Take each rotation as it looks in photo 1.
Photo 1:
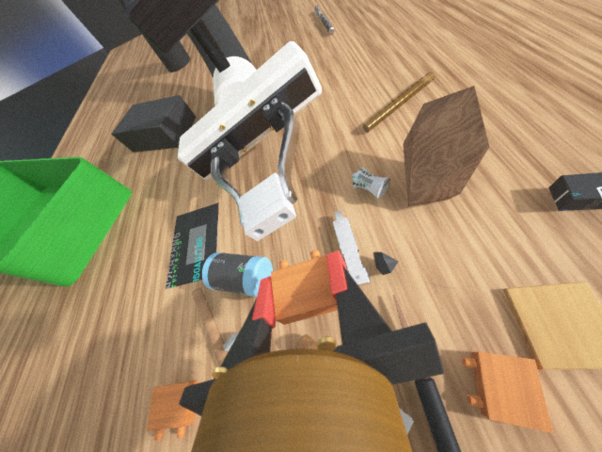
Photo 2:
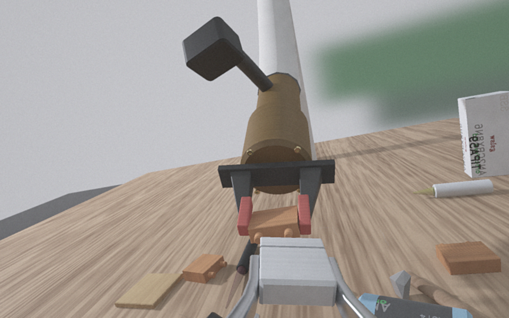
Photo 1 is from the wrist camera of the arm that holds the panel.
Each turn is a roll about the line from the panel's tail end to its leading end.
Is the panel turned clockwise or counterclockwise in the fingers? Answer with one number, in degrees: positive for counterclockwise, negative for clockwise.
-7.2
